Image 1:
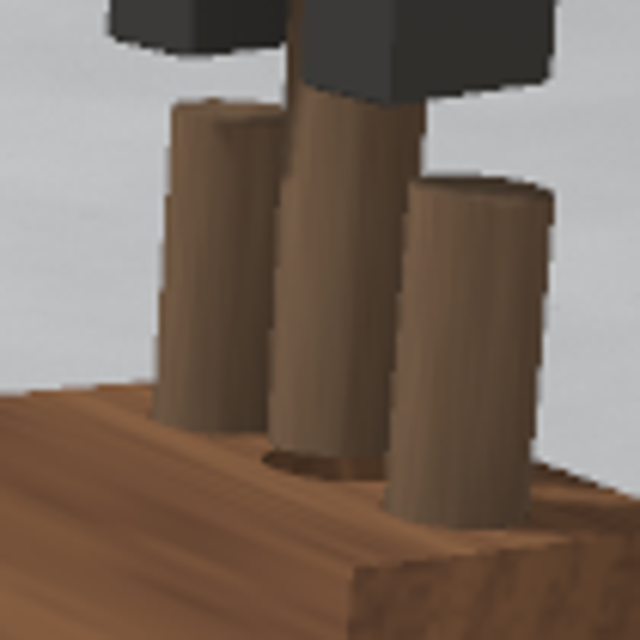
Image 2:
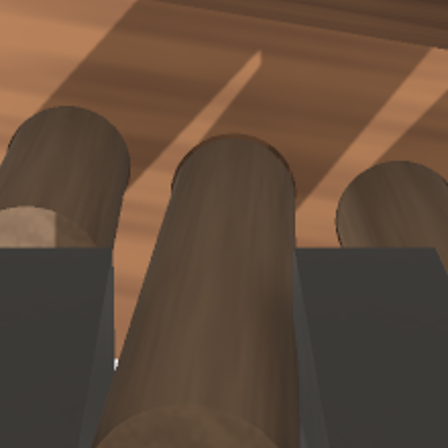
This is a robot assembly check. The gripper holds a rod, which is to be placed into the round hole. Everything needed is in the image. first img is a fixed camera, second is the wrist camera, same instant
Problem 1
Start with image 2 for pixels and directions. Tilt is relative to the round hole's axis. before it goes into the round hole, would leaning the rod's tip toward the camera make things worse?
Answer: no

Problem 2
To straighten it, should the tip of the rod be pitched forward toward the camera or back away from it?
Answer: The tip should be pitched forward toward the camera.

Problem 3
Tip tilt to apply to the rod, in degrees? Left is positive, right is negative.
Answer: +4°

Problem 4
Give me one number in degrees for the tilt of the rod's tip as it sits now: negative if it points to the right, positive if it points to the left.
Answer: -4°

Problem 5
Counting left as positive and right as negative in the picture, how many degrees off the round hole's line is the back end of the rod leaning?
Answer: 4°
